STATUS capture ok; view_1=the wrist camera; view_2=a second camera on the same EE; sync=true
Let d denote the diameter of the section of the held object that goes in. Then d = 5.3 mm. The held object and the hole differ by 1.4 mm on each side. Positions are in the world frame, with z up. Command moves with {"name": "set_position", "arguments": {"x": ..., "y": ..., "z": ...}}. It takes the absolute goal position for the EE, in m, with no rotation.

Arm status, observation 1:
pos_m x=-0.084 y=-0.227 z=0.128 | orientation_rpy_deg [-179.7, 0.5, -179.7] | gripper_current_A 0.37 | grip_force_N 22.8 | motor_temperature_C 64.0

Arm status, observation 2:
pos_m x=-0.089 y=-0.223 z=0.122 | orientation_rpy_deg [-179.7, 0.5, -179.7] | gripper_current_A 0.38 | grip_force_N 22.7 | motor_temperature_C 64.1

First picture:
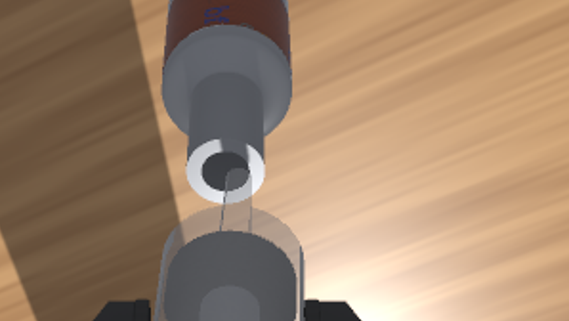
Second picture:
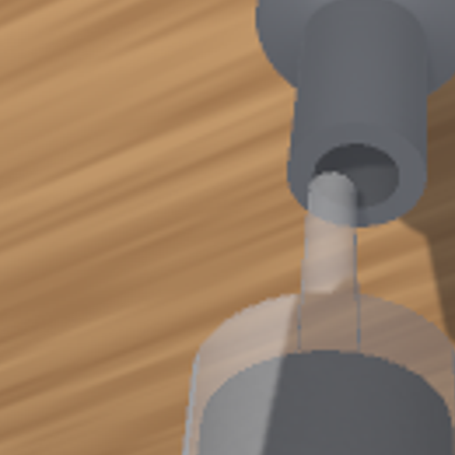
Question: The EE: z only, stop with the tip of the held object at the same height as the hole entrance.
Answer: {"name": "set_position", "arguments": {"x": -0.089, "y": -0.223, "z": 0.120}}
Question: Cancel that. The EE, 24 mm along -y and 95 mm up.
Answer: {"name": "set_position", "arguments": {"x": -0.089, "y": -0.247, "z": 0.217}}
